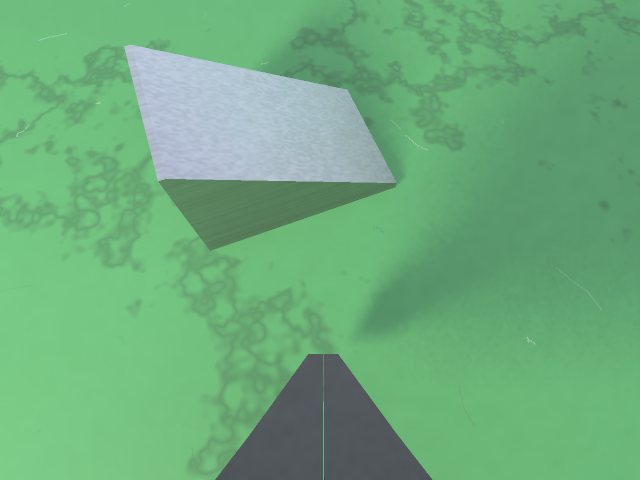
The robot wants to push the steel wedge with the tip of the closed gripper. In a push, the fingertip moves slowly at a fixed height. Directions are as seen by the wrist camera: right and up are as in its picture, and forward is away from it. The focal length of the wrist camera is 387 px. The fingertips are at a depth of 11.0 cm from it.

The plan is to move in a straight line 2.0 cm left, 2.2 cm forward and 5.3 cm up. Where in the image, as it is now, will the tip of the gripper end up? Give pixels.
(264, 191)

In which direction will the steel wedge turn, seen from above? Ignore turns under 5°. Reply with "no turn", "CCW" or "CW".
no turn
